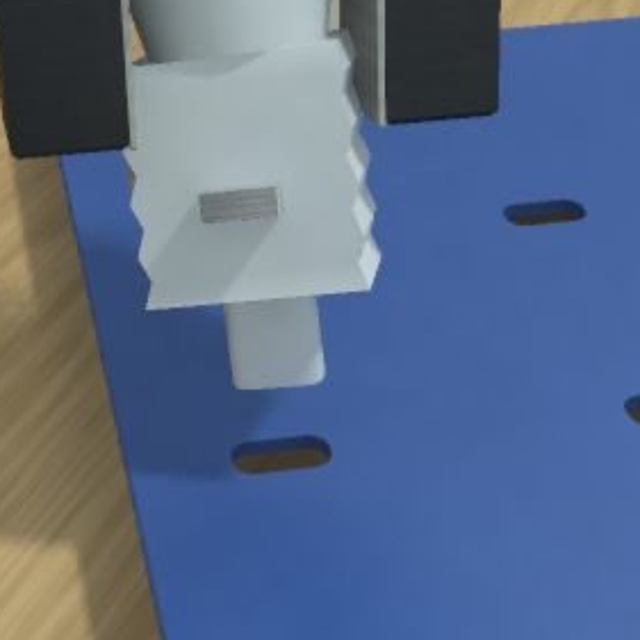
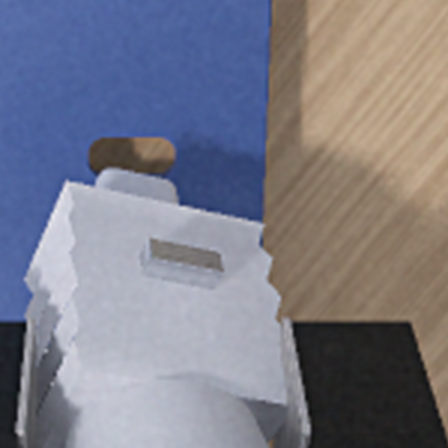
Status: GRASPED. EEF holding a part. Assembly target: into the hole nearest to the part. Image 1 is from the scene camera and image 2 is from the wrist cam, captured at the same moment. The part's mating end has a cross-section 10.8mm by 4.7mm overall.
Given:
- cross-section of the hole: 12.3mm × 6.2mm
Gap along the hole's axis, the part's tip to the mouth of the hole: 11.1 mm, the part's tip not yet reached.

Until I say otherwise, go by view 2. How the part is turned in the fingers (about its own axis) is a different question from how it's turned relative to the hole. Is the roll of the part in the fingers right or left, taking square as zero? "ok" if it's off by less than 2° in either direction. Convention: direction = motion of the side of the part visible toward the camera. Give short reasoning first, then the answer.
Across its tip, its midline runs from (98, 177) to (171, 193)
Square in the fingers, that would run from (96, 187) to (174, 184)
So it's rolled about 19° right
Answer: right
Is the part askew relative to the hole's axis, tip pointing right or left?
left
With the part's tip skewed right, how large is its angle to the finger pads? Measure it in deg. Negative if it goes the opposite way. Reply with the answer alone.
-4
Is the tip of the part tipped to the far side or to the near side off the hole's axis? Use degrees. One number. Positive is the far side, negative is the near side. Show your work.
If it were straight, the part would be seen about 20° from end-on
It's seen about 42° from end-on
Its tail end leans 42 - 20 = 22° to the far side, so its tip points to the near side
Answer: -22
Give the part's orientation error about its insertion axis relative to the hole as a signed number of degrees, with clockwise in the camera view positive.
19°
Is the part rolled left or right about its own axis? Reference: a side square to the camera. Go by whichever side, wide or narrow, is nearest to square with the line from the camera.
right
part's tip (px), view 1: (279, 382)
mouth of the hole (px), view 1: (281, 454)
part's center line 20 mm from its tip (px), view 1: (258, 216)
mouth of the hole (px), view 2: (131, 158)
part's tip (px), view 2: (135, 185)
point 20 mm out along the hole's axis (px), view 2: (133, 209)
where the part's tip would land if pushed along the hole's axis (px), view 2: (134, 158)
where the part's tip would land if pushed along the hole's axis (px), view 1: (278, 454)
